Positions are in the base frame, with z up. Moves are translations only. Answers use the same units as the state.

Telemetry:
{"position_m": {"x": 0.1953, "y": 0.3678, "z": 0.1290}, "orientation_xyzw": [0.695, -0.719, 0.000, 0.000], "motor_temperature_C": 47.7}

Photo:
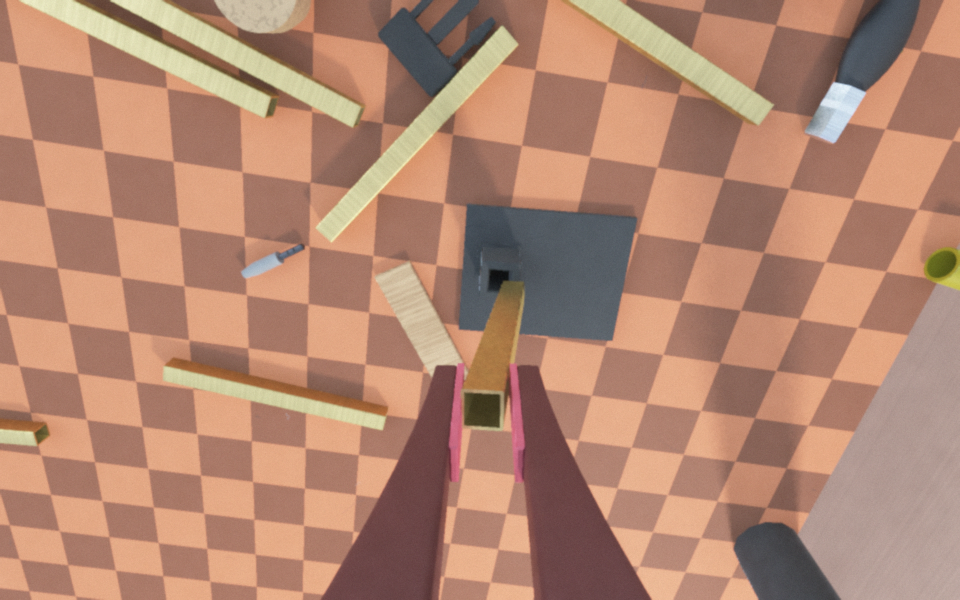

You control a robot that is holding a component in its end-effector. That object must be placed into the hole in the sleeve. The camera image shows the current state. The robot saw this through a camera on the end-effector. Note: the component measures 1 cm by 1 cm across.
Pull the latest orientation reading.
[0.695, -0.719, 0.000, 0.000]
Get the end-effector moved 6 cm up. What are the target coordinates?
{"x": 0.1953, "y": 0.3678, "z": 0.1890}
